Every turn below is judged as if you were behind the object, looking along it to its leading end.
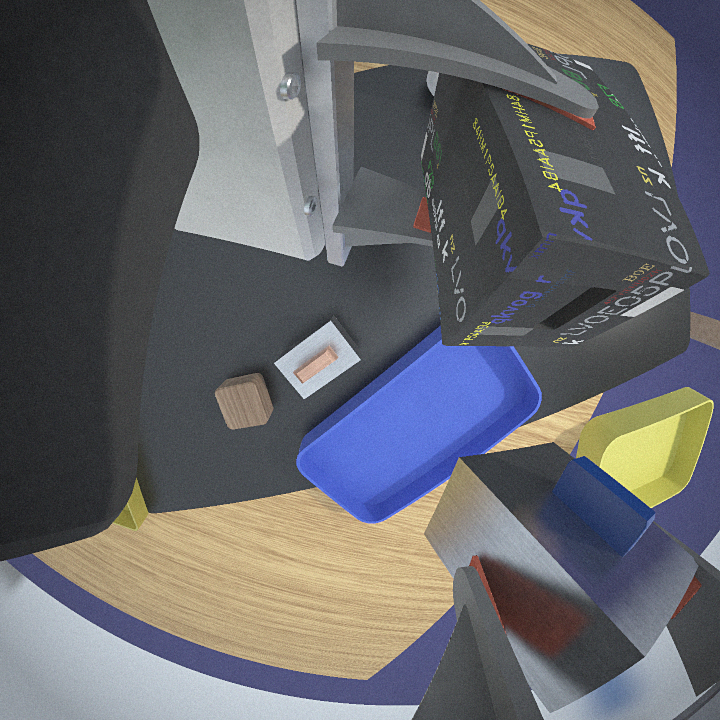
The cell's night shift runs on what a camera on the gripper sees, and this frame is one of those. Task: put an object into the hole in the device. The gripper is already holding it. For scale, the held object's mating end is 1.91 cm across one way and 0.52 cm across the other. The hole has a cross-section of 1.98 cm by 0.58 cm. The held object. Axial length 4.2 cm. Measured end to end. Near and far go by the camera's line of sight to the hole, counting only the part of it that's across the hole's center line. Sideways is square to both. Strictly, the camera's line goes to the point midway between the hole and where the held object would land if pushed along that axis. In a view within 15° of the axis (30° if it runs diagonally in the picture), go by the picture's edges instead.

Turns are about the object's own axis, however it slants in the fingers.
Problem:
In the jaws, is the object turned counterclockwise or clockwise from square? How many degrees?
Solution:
Clockwise, 20°

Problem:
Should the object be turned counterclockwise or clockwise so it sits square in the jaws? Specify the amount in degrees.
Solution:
Counterclockwise, 20°
